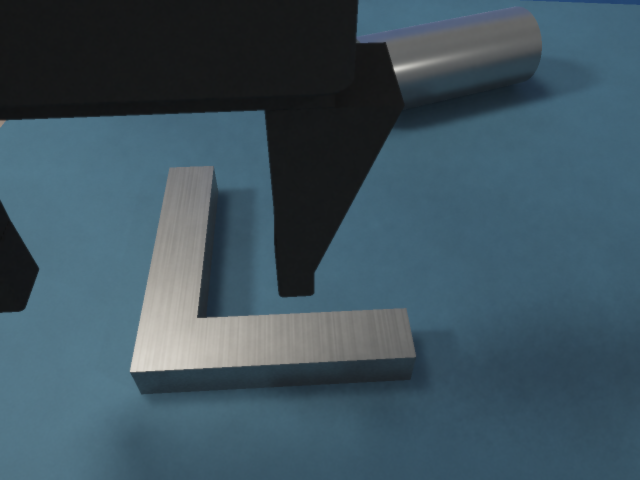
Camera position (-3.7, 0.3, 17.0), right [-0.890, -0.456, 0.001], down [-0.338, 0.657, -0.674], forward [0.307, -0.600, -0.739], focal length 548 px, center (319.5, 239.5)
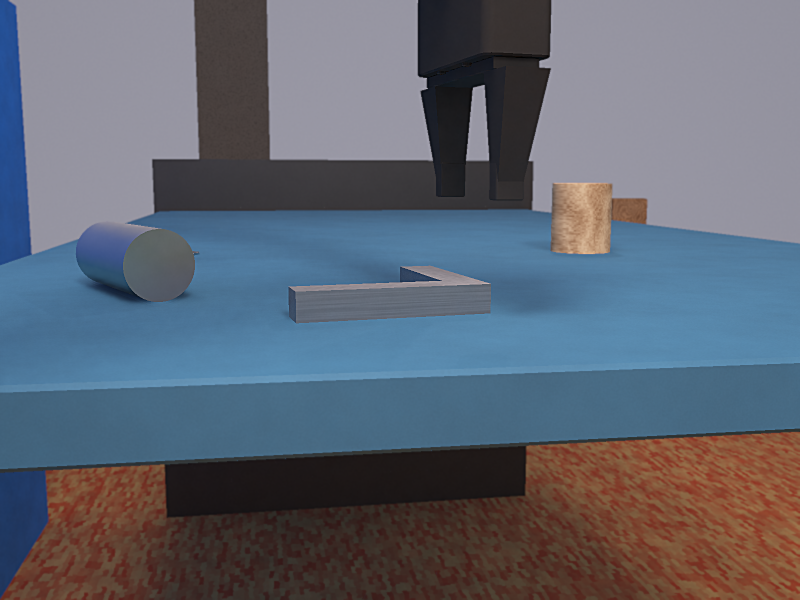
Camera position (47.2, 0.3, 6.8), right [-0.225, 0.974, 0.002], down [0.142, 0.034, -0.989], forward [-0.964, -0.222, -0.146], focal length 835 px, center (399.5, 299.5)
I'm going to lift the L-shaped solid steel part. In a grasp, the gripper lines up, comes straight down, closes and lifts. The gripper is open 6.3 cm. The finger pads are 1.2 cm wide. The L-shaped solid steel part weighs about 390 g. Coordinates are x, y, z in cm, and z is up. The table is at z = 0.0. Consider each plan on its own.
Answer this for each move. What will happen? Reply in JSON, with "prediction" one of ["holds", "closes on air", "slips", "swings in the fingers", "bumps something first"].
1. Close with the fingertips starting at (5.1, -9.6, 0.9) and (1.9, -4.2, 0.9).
{"prediction": "holds"}
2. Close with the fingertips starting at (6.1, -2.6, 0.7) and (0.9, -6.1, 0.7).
{"prediction": "closes on air"}
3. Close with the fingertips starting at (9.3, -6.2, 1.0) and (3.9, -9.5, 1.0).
{"prediction": "holds"}
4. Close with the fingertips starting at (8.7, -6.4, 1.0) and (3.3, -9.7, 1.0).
{"prediction": "holds"}
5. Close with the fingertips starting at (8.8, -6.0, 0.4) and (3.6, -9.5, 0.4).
{"prediction": "holds"}
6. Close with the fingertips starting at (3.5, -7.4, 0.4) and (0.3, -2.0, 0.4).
{"prediction": "bumps something first"}
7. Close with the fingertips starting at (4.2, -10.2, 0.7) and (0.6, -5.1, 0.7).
{"prediction": "holds"}
